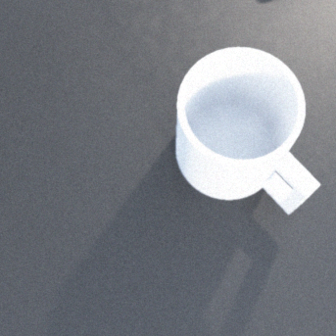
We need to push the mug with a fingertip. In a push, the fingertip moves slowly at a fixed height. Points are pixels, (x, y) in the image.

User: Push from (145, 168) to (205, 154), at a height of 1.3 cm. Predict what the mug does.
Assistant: It slides along with almost no turn.
